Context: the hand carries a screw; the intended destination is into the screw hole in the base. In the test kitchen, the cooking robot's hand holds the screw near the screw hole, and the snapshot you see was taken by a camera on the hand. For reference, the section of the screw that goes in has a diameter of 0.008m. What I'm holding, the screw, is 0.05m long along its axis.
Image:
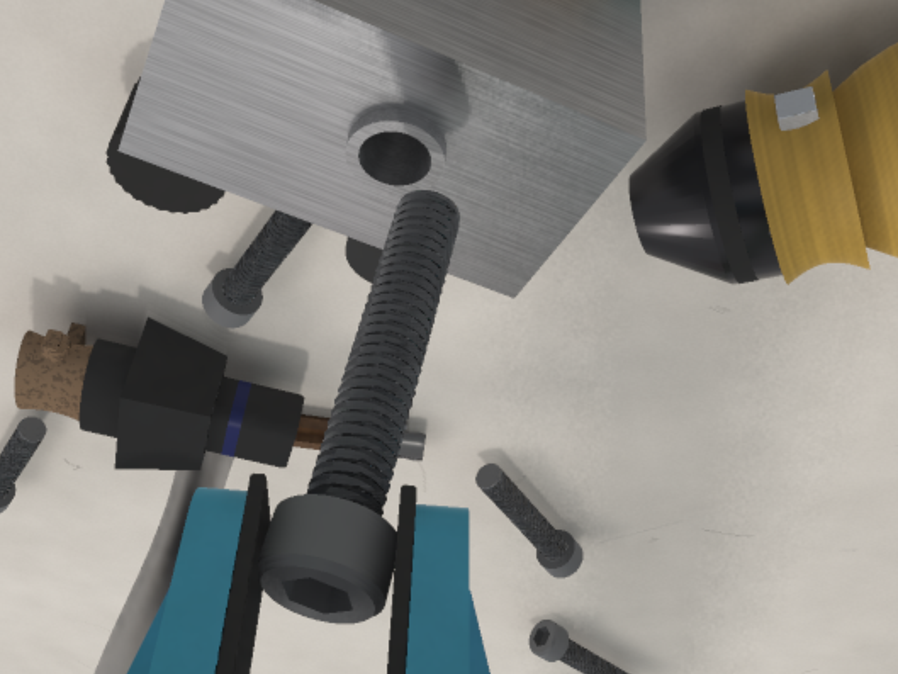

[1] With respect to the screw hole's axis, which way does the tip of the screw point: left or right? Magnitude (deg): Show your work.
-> Tip at (429, 211)
50 mm back along its center line: (317, 594)
If it were straight, that would be at (373, 604)
The difference has a component of 56.7 px left
At about 10.99 px/mm, that's 56.7 / 10.99 = 5.2 mm
Its tail end leans asin(5.2 / 50) = 6° that way, so its tip points right
Final answer: right, 6°
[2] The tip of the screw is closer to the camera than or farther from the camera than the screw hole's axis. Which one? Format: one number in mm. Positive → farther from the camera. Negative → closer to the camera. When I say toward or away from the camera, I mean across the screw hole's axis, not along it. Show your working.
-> Tip at (429, 211), screw hole at (394, 159)
Gap along the axis ≈ 10.0 mm
Pushed straight in, it lands at (437, 155)
Its miss has a component of 10.8 px closer to the camera
Scale that way ≈ 5.75 px/mm
Offset = 10.8 / 5.75 = 1.9 mm
Final answer: -1.9
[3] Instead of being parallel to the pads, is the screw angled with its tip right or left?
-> right
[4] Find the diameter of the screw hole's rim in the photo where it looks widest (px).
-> 73 px
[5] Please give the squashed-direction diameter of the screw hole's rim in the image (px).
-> 53 px
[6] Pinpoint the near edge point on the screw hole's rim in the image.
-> (398, 132)
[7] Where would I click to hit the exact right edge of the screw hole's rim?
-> (431, 165)
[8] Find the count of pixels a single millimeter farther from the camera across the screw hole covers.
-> 5.7
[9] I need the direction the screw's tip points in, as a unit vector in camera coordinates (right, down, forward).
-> [0.22, -0.73, 0.65]
